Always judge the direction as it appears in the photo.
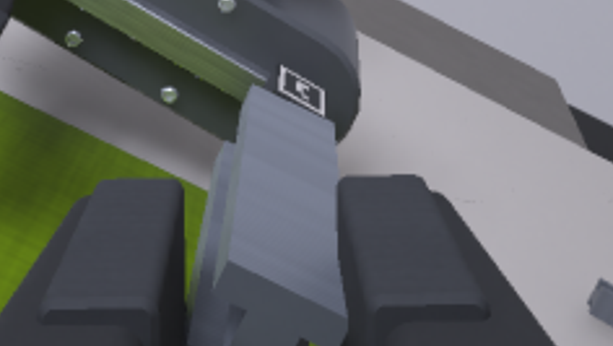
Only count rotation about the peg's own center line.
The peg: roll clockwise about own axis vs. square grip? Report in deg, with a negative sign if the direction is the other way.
26

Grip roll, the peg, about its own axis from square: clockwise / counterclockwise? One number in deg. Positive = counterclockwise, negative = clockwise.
-26
